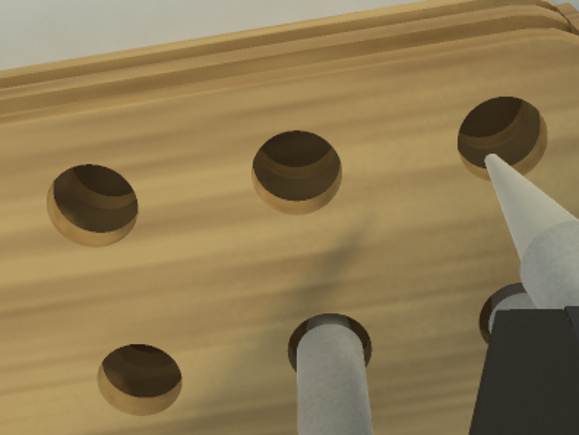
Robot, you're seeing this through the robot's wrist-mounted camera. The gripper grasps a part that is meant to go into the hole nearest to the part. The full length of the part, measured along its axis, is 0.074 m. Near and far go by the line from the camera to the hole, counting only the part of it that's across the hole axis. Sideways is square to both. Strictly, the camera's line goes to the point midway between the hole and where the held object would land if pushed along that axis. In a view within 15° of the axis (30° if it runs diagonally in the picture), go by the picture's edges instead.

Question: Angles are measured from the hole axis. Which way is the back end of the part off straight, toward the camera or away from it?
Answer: Away from the camera, by 7°.
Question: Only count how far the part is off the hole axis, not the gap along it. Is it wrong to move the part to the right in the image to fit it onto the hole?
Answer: No
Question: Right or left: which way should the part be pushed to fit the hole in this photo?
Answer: It should be pushed to the right.
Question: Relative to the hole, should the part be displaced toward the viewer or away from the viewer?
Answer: Away from the viewer
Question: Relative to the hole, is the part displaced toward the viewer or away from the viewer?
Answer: Toward the viewer
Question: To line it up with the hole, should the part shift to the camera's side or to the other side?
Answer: the other side
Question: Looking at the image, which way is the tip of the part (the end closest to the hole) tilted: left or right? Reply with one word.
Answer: left
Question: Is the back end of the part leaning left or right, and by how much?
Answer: Right, 6°
